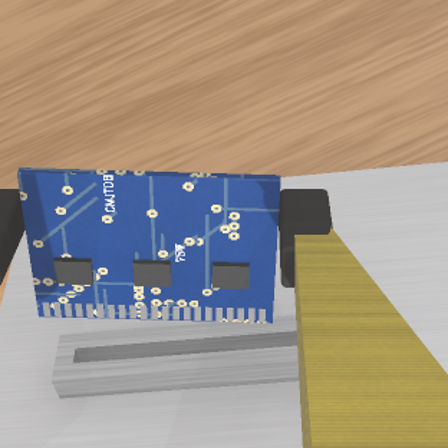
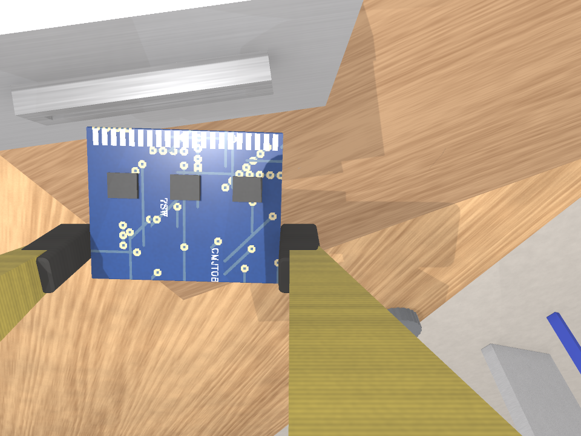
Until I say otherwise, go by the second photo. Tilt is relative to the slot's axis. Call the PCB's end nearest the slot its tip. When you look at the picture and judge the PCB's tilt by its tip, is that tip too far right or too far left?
The tip is too far right.
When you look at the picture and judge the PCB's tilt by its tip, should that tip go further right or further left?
The tip should go further left.
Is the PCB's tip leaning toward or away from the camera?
It's leaning toward the camera.
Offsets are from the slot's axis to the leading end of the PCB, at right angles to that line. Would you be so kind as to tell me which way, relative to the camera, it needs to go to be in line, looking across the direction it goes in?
Toward the camera
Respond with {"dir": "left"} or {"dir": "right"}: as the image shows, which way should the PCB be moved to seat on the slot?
{"dir": "left"}
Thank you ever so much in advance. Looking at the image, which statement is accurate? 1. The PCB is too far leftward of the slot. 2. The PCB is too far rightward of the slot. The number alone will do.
2
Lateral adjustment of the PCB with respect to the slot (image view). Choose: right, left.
Left
